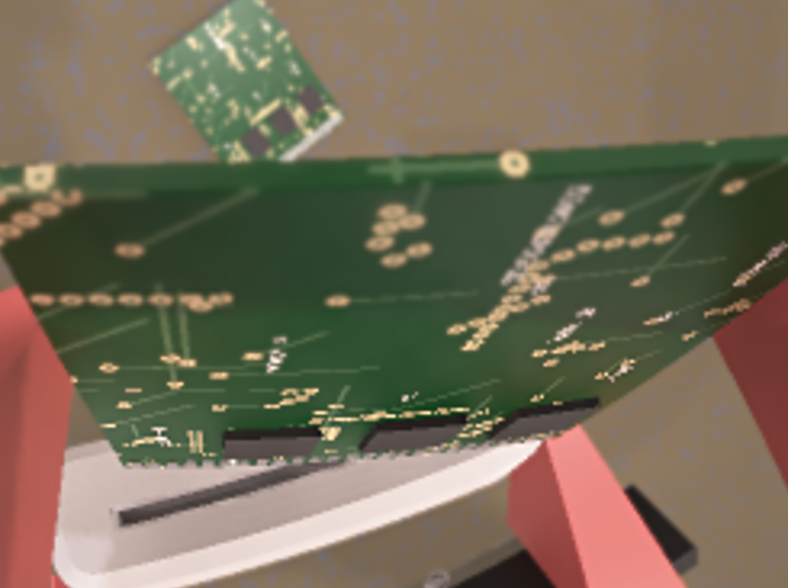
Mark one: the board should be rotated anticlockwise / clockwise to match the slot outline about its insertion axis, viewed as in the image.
anticlockwise
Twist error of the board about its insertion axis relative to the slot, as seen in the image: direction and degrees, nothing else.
clockwise 15°
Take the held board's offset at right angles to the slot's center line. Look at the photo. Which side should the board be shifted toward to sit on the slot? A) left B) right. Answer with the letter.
A
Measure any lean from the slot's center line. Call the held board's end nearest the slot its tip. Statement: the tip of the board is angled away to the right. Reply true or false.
false
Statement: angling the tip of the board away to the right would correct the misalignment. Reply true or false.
true
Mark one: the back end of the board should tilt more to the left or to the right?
left
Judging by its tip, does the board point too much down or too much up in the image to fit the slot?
up
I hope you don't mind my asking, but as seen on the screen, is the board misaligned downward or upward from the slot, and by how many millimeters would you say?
Downward, 1.1 mm
